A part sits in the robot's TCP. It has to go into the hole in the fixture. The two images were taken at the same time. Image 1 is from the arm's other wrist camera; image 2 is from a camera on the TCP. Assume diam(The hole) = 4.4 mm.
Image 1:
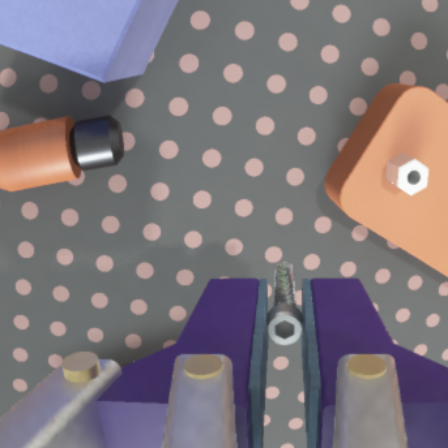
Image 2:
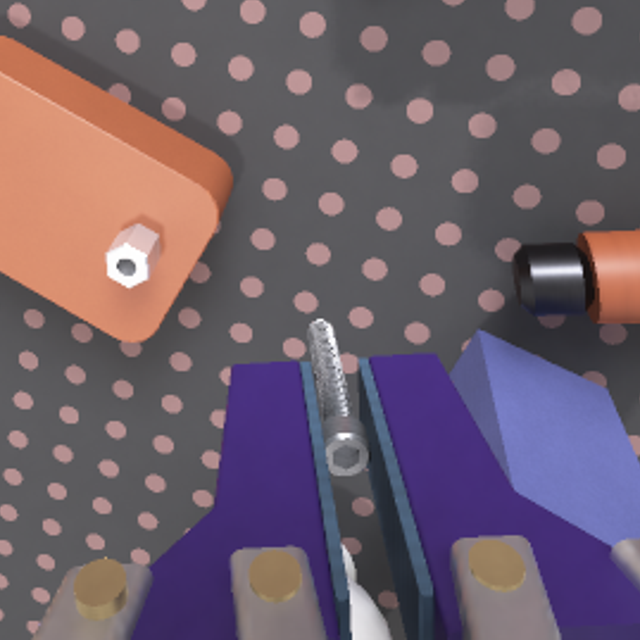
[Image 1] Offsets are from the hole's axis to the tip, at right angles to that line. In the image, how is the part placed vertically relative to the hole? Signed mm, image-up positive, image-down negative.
-10.8 mm
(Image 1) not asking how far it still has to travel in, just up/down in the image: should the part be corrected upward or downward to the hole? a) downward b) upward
b
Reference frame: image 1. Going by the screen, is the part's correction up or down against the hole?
The correction is up on the screen.
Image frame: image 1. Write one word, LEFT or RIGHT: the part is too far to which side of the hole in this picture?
LEFT
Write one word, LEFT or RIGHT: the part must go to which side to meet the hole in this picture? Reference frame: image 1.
RIGHT
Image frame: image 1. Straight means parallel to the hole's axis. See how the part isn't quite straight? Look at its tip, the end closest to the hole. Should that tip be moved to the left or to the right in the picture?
Left
